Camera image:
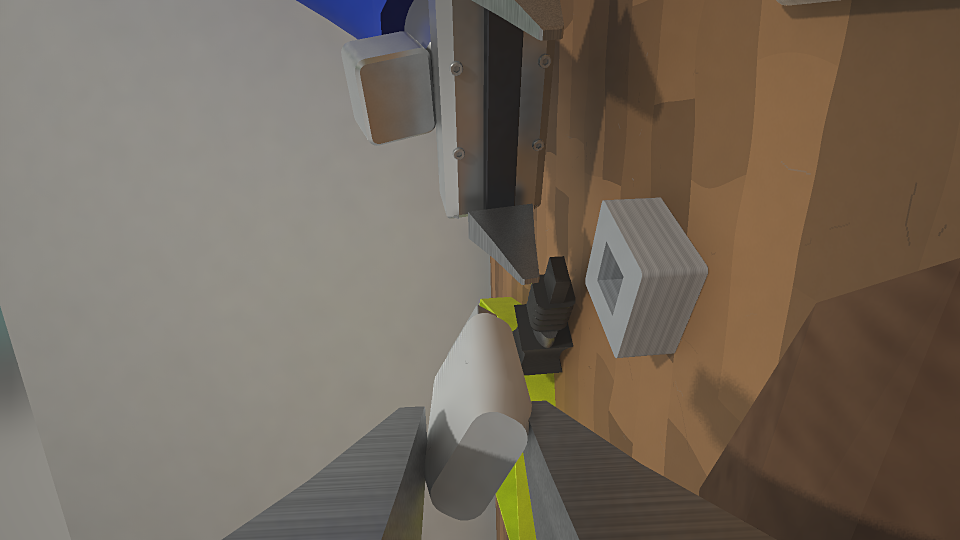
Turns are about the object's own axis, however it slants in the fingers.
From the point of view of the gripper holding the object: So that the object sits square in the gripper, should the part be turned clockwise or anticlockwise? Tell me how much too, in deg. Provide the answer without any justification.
Anticlockwise, 32°

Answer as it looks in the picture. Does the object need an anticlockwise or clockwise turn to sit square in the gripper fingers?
Anticlockwise
